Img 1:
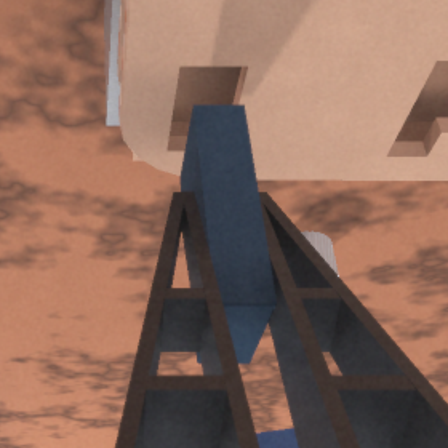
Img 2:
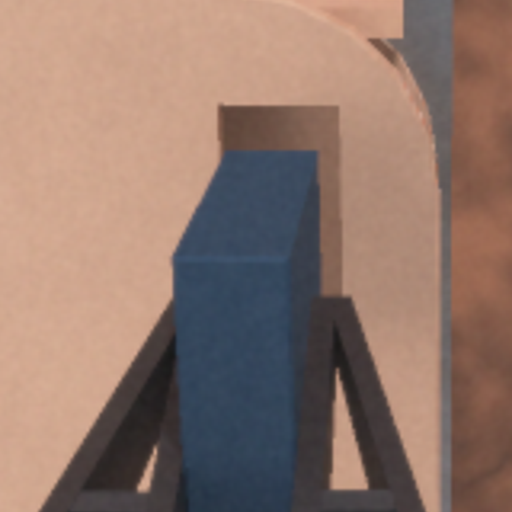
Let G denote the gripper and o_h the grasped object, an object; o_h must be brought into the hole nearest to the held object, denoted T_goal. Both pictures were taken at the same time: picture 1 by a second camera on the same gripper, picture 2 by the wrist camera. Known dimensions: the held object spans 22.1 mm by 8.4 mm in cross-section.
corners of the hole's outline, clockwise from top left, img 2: (216, 104), (339, 104), (344, 357), (227, 357)
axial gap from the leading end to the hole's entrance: 0.0075 m
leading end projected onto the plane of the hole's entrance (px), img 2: (282, 245)
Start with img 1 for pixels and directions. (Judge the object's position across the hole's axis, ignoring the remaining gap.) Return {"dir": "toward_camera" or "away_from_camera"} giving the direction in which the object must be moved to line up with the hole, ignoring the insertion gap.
{"dir": "away_from_camera"}
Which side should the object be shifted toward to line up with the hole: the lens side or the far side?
the far side
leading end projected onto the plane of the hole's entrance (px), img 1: (205, 107)
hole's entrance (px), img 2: (282, 234)
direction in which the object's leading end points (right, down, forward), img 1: [0.00, -0.78, 0.63]
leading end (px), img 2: (276, 267)
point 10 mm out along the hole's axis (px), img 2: (273, 263)
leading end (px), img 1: (209, 142)
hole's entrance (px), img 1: (204, 111)
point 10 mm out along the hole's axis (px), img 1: (210, 158)
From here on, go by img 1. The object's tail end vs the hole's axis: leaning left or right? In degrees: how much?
0°
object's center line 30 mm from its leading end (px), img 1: (230, 306)
